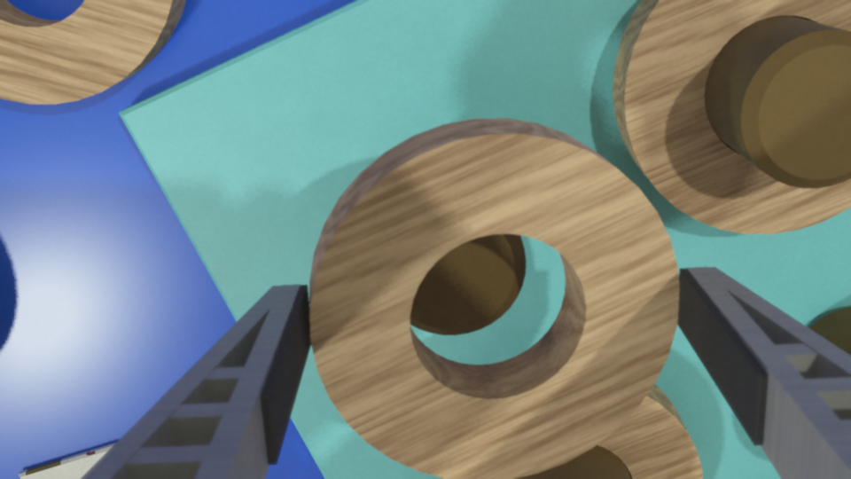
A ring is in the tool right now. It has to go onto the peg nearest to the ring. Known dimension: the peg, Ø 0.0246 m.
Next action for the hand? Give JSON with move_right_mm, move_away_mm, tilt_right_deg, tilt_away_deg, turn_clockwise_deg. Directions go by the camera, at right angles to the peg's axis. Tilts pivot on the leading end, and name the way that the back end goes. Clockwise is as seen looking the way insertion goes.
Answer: {"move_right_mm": -4.9, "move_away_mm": -0.3, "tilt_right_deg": -7, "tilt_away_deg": 0, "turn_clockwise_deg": 0}
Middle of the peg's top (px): [450, 270]
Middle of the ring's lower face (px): [484, 289]
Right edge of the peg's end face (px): [514, 264]
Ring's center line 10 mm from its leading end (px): [497, 315]
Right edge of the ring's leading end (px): [652, 263]
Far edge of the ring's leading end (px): [499, 439]
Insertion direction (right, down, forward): [0.00, -0.33, 0.94]
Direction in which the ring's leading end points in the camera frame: [-0.12, -0.32, 0.94]
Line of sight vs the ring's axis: 24°
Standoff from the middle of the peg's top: 9 mm
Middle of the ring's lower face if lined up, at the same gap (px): [452, 291]
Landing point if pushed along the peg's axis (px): [481, 269]
